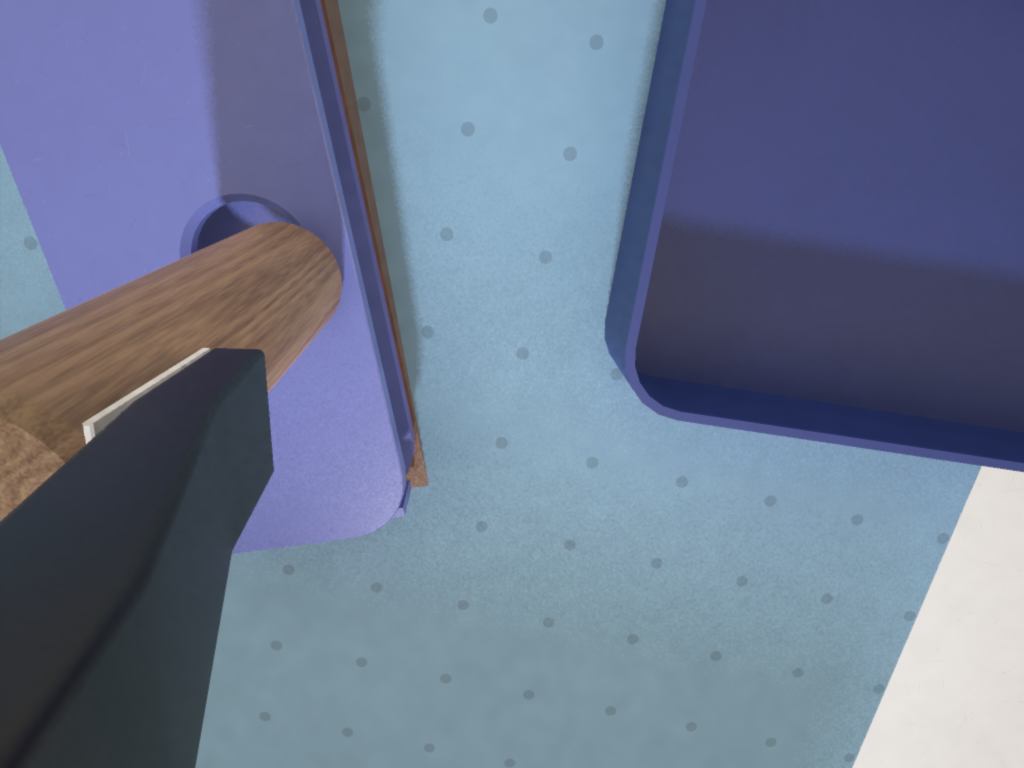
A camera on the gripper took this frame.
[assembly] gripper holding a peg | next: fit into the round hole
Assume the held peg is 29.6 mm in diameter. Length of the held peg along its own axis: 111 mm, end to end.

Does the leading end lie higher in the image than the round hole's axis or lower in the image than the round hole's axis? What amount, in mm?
4.1 mm lower

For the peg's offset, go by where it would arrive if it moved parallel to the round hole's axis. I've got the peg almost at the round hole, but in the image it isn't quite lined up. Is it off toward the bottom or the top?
bottom

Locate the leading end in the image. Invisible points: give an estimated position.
(285, 279)

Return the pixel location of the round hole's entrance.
(248, 263)

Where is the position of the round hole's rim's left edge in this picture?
(188, 263)

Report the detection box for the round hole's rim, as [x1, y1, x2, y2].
[188, 202, 308, 320]

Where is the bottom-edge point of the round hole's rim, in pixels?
(257, 320)

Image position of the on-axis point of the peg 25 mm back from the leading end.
(252, 304)

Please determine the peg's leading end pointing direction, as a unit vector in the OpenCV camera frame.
[-0.02, -0.37, 0.93]

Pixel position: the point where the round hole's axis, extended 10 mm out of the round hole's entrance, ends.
(234, 271)

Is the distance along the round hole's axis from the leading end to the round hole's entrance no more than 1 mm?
Yes

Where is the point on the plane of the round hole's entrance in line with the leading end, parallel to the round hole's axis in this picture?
(285, 279)
